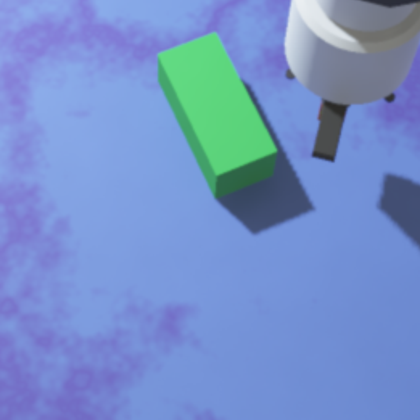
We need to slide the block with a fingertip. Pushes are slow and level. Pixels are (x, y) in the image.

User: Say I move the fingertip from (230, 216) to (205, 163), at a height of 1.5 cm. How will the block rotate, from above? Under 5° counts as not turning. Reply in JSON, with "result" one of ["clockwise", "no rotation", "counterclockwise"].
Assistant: {"result": "clockwise"}
